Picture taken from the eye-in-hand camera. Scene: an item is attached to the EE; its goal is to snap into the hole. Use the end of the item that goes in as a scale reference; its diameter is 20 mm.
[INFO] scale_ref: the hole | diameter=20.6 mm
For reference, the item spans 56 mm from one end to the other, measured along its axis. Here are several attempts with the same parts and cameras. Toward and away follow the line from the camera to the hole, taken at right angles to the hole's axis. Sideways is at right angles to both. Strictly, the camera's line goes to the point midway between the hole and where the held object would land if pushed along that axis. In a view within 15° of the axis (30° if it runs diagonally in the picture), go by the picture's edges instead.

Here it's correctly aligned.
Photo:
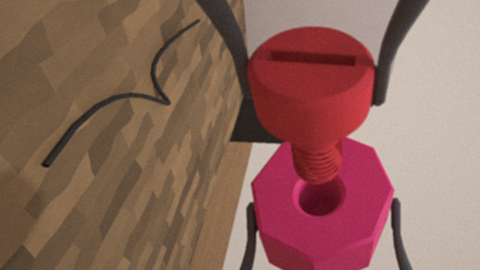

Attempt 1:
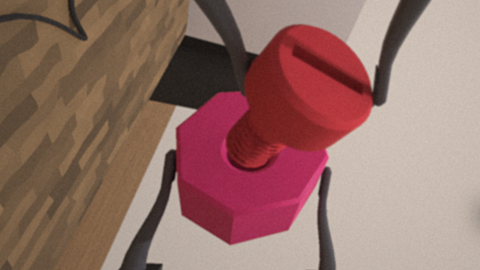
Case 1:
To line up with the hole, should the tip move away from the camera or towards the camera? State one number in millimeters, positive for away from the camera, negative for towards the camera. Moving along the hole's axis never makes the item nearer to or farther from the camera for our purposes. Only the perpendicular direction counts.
7.1
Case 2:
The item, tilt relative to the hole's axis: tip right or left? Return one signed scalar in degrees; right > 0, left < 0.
-21
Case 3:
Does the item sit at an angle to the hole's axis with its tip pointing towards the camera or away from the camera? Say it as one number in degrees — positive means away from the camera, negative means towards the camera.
5

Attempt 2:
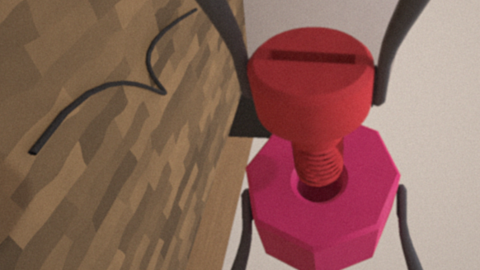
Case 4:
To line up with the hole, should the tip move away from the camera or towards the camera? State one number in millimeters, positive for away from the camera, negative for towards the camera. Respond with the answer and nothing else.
-0.2
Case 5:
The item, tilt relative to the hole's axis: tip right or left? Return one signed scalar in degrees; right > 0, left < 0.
1
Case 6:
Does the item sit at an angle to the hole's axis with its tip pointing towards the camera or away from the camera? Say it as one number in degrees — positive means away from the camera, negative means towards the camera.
-3

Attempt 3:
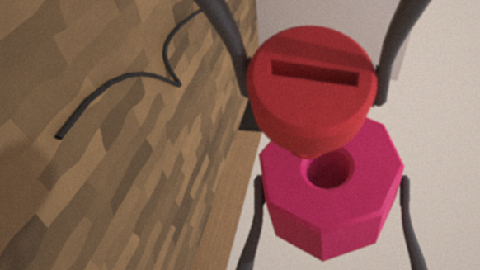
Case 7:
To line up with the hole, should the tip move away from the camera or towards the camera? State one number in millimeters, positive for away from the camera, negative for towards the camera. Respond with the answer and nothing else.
-6.1
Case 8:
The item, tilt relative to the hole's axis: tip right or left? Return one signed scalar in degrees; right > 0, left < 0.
-5
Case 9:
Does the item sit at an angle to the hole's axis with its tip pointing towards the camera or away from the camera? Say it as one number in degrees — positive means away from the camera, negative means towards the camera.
17

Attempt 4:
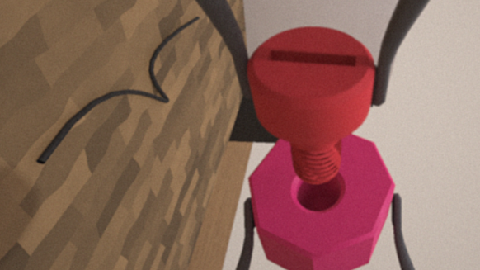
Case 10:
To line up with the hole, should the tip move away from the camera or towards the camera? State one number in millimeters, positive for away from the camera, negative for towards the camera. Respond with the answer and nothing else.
-0.1
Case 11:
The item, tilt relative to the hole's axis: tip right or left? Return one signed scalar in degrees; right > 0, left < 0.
0
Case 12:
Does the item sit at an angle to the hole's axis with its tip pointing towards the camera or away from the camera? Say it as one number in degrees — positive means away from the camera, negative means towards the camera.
0

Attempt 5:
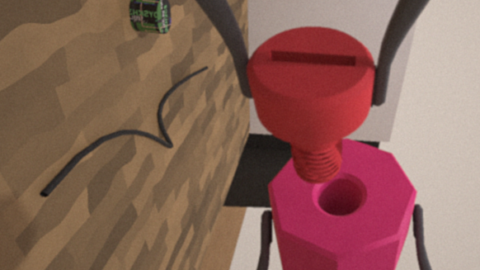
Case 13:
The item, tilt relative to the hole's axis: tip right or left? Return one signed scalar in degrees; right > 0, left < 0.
1
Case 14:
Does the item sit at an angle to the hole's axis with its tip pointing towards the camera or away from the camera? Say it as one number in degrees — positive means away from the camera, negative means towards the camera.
11

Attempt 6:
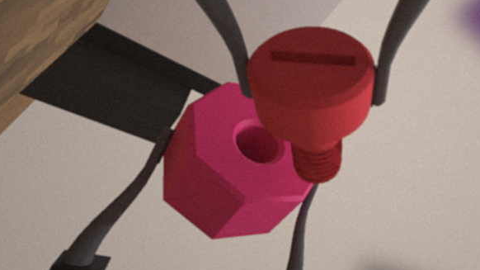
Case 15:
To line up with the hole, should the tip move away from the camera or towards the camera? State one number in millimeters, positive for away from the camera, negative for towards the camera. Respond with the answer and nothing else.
5.0
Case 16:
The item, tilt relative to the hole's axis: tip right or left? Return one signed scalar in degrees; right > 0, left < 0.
27
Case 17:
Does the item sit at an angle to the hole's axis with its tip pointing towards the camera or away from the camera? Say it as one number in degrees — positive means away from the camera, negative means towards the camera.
21

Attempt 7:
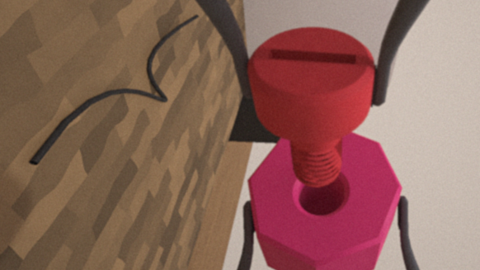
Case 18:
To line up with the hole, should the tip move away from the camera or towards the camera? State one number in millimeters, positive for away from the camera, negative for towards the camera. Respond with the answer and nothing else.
-3.5
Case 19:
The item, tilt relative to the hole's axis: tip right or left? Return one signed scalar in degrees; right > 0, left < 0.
0
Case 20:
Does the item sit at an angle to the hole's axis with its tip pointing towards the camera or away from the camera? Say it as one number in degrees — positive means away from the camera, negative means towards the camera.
-3
